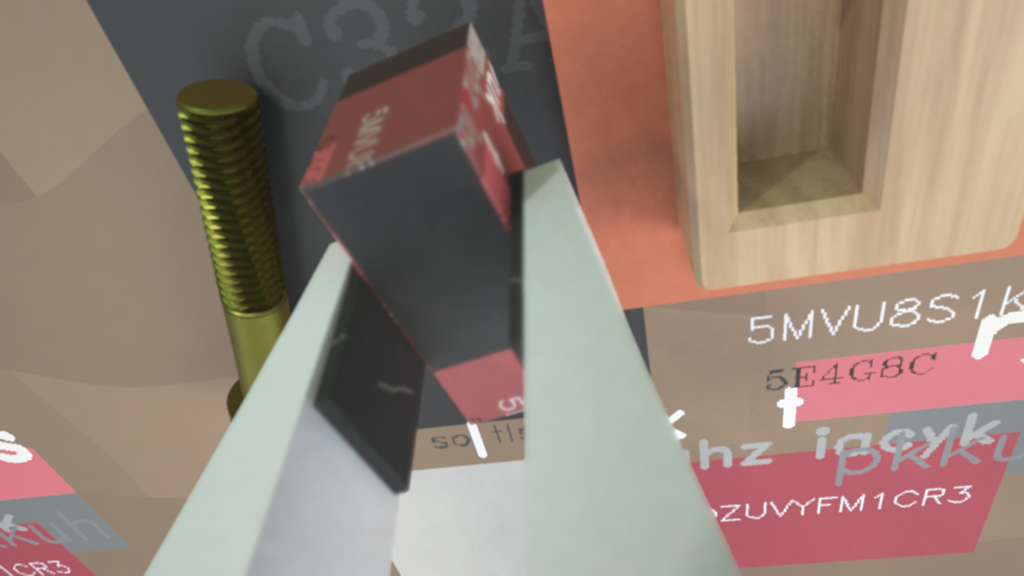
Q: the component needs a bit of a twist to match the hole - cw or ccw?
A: cw
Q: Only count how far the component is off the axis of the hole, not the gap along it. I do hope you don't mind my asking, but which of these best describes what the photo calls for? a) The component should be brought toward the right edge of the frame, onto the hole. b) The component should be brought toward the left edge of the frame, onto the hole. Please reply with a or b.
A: a
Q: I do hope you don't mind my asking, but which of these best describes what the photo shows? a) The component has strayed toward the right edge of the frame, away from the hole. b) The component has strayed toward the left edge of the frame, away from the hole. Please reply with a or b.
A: b
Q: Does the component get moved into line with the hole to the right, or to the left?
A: right
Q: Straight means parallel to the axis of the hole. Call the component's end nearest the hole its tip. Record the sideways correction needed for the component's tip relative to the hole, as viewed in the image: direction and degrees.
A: Right, 2°
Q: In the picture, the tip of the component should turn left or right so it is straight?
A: right
